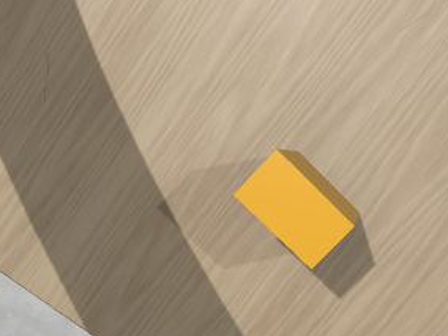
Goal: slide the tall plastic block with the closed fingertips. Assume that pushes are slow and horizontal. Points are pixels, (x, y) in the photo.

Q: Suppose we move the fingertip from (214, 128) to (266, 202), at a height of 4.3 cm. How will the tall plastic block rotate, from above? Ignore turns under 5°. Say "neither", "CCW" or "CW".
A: CCW

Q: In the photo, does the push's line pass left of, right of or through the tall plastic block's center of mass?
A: Left of it

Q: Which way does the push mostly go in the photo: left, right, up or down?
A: down
